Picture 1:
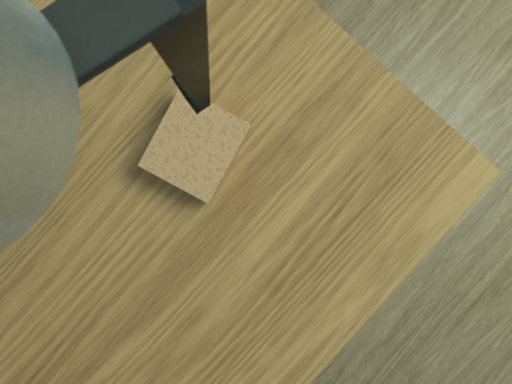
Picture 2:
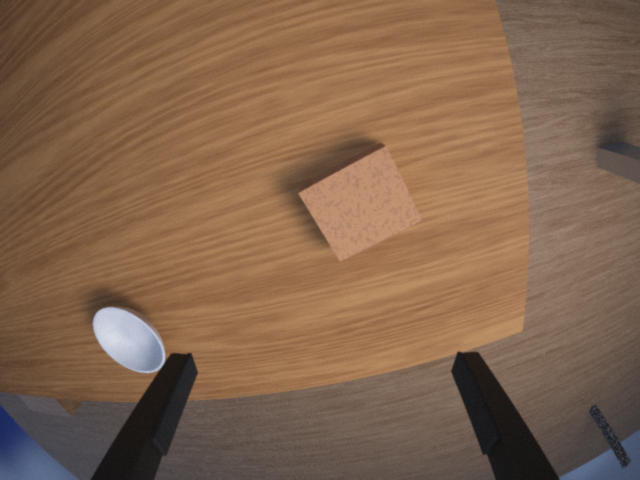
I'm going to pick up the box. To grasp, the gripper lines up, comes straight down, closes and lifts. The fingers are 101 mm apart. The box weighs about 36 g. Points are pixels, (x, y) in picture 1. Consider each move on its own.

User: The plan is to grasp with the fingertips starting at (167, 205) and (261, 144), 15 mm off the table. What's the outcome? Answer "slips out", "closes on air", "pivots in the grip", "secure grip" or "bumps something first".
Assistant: slips out

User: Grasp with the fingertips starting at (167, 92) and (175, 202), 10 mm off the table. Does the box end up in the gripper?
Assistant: No.

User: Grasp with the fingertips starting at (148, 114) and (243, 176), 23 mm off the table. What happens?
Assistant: It's held firmly, and lifts cleanly.

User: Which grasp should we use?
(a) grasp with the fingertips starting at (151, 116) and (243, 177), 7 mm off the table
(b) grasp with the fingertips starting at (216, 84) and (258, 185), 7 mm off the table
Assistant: (a)

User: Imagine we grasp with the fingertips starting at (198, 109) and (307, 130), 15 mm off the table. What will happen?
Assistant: A finger hits the box on the way in.

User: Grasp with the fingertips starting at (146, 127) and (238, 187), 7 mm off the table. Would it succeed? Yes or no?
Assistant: Yes

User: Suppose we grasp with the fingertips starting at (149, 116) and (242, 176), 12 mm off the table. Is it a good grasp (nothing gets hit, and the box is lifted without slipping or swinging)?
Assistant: Yes
